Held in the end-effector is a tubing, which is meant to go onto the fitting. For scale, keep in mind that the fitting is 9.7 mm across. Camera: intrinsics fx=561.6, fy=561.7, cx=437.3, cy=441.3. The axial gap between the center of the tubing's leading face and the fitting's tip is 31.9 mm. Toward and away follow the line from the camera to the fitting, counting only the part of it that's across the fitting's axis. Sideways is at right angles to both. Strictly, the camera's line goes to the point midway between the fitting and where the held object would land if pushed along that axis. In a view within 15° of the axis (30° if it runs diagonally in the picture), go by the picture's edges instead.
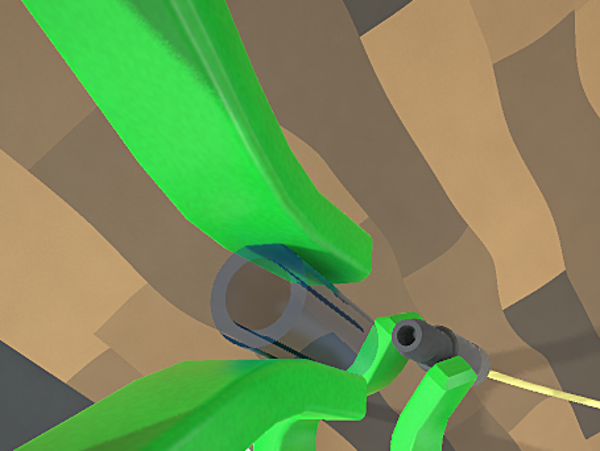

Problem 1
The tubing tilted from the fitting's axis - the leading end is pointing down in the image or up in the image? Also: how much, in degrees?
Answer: Down, 7°
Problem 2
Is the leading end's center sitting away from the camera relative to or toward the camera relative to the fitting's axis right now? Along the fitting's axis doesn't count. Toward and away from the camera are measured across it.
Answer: Toward
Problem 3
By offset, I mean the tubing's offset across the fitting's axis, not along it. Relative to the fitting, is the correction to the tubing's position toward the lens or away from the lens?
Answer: Away from the lens
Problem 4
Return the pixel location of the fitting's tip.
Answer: (406, 335)
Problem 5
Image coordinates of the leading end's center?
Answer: (340, 345)
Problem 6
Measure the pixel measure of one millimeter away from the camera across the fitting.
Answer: 4.0
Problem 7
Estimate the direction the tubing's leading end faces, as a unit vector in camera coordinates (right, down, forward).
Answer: [0.28, 0.12, 0.95]
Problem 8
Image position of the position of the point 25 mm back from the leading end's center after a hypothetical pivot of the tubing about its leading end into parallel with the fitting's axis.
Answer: (248, 315)
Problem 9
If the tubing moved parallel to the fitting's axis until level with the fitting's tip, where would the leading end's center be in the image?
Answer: (408, 368)
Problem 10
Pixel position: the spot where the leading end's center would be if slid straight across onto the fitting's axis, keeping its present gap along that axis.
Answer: (337, 302)
